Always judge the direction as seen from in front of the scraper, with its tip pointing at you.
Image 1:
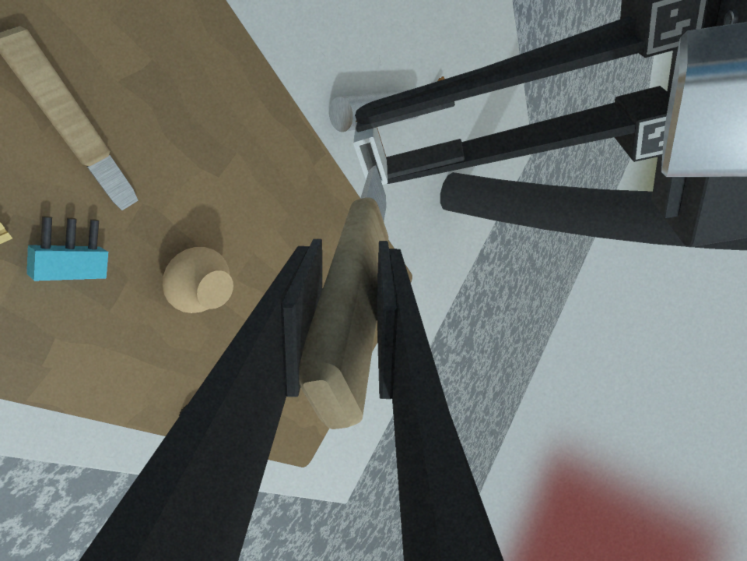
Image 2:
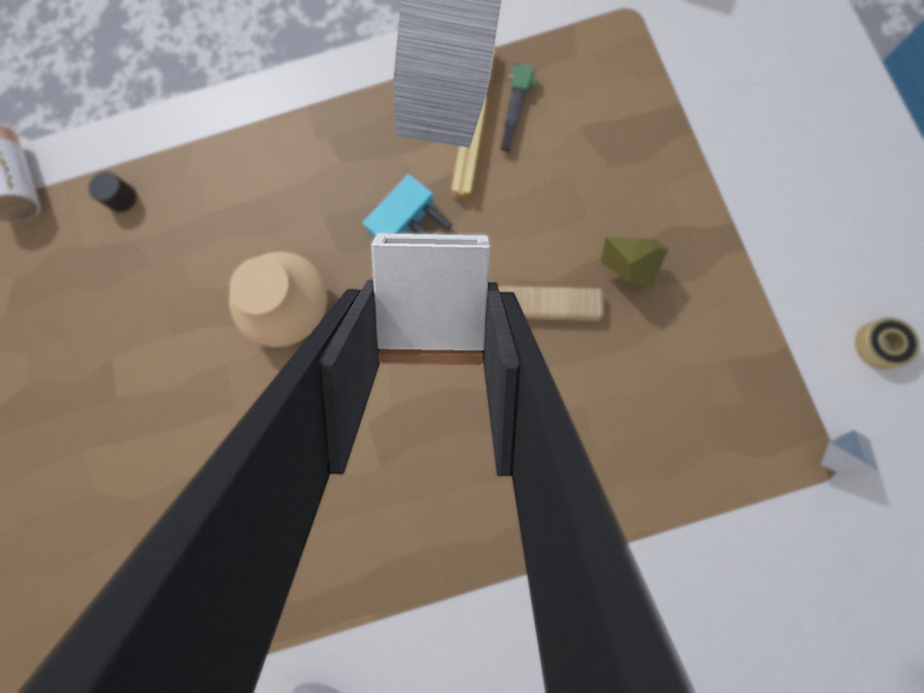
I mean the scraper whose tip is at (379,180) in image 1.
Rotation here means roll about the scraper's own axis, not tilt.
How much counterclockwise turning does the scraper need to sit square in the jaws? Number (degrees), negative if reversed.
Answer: 20
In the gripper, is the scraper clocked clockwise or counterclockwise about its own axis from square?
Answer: Clockwise
